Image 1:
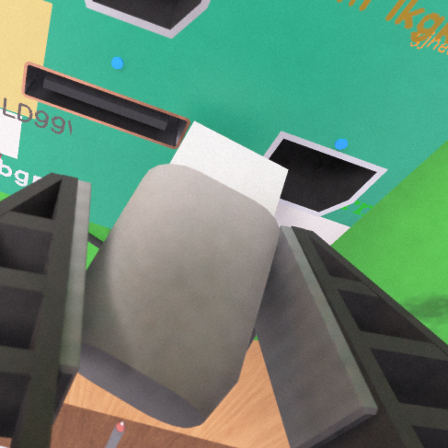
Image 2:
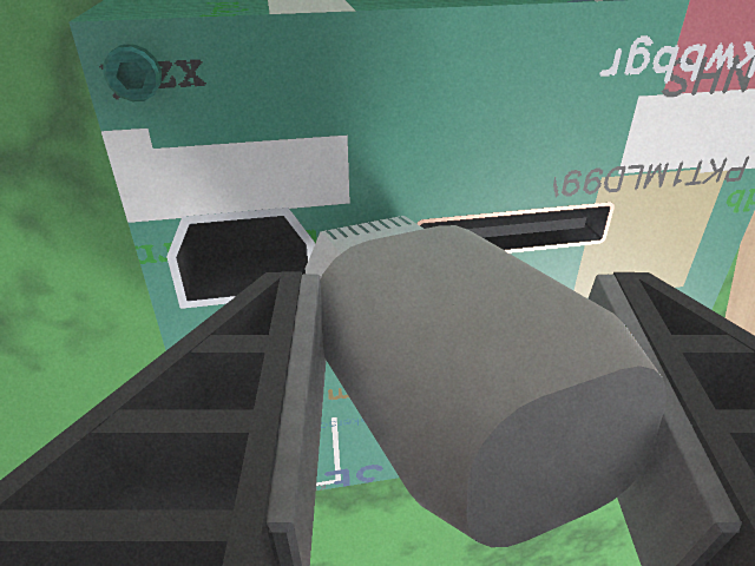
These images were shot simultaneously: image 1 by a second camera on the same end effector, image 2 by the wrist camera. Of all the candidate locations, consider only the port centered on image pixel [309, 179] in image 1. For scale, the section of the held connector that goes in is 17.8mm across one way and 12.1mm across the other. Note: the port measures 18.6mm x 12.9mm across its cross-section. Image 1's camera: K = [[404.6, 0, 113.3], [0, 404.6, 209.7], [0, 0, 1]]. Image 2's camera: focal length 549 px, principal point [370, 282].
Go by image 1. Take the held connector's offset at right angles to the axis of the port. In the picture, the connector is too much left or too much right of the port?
Too much left

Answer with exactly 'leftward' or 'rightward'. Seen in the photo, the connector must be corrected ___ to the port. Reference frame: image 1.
rightward

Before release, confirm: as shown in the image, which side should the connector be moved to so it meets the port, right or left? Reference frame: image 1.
Right

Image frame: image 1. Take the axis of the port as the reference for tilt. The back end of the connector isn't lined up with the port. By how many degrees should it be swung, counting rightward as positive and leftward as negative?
+16°

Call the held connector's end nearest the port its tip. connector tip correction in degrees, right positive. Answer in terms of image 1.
-16

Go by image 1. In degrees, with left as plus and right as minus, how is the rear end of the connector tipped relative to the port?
+16°

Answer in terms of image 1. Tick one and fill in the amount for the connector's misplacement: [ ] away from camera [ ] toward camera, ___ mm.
Toward camera, 9.6 mm
